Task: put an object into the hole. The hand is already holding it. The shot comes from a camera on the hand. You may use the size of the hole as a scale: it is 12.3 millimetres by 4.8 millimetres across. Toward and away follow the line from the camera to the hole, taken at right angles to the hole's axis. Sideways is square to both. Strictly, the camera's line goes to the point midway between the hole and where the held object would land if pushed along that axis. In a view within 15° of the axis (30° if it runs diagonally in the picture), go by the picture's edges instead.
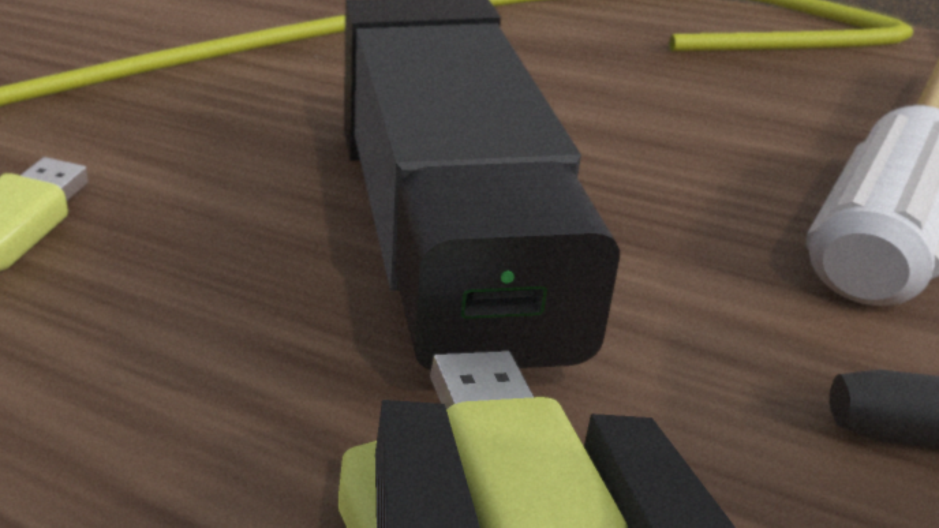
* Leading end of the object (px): (469, 363)
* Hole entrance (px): (503, 302)
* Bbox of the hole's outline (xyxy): [464, 288, 544, 316]
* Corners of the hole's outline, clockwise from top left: (466, 292), (544, 288), (540, 312), (464, 316)
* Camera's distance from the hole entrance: 15.4 cm
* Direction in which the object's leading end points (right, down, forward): [-0.16, -0.50, 0.85]
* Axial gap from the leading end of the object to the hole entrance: 9 mm
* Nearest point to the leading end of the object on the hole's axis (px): (519, 342)
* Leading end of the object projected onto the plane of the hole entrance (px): (456, 322)
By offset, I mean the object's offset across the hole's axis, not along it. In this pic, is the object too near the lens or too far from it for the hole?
Too far
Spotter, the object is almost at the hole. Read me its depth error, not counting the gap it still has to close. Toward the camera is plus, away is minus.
-1 mm
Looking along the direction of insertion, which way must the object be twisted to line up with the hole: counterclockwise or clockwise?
counterclockwise
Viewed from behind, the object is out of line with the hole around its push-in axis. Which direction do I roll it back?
Counterclockwise
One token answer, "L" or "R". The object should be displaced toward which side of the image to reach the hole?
R
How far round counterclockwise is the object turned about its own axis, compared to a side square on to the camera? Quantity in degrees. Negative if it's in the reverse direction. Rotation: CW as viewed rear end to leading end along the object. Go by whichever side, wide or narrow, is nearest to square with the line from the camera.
-28.6
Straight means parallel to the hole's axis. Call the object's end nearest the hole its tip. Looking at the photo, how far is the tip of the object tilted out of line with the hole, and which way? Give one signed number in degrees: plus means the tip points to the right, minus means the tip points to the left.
-5.9°
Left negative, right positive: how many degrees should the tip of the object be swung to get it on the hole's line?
5.9°
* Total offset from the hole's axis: 8 mm
